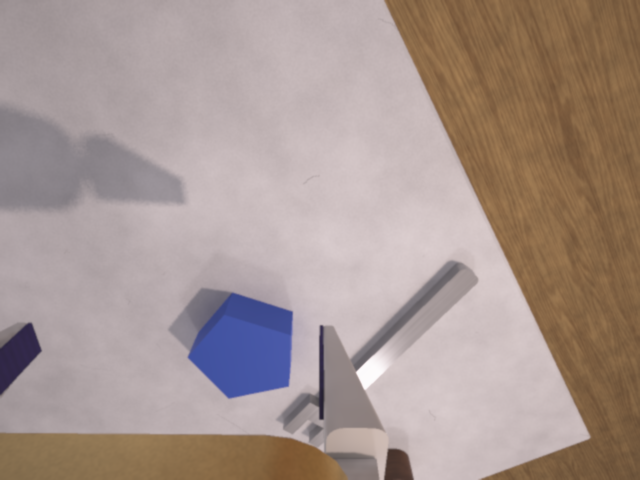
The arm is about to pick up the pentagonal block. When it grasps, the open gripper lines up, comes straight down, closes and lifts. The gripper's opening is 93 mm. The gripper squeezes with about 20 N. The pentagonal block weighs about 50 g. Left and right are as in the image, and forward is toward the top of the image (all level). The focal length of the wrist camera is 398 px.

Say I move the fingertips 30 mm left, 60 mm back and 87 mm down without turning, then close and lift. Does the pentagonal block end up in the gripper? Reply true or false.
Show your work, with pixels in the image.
Open fingertips: [111, 324] and [268, 325]
Their height above the table: 7 mm
Way in: a finger hits the pentagonal block at [266, 334].
Answer: false
